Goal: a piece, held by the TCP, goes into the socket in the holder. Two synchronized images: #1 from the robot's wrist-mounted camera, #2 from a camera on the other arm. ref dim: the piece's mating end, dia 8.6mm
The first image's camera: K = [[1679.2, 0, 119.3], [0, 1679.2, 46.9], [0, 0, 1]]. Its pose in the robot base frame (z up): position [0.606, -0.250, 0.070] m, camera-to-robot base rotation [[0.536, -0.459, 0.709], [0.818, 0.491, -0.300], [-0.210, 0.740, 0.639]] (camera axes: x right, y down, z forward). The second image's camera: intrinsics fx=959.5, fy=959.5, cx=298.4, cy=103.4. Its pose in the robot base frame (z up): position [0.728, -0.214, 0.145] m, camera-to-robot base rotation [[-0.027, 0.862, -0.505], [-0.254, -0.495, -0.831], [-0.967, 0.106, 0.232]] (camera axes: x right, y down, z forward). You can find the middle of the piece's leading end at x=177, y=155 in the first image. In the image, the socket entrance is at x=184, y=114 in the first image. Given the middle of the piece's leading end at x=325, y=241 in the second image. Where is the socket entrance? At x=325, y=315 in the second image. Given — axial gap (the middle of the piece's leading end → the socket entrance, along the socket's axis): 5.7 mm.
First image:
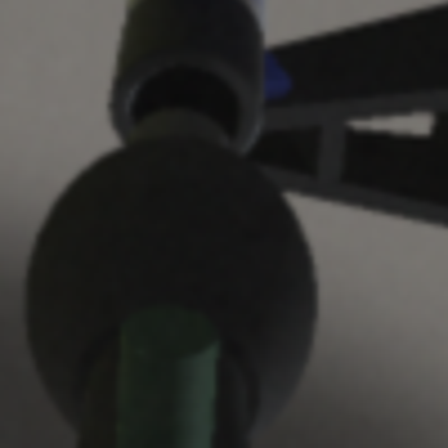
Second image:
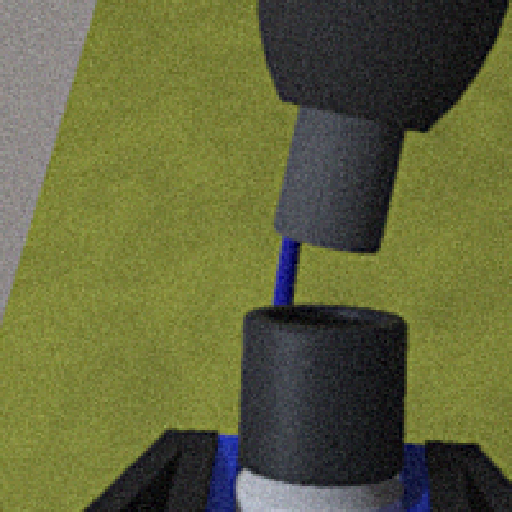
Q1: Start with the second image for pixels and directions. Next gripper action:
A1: Tilt the piece's tail end 10 degrees to the left and 2 degrees away from the viewer, pivoting on its tip. Then slide it straight in.
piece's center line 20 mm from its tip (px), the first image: x=171, y=280
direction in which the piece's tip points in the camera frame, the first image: [0.05, -0.37, 0.93]
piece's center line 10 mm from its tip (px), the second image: x=353, y=116
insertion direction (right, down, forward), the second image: [-0.04, 1.00, -0.06]
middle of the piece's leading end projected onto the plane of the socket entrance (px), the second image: x=323, y=314
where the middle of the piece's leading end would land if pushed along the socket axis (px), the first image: x=182, y=115
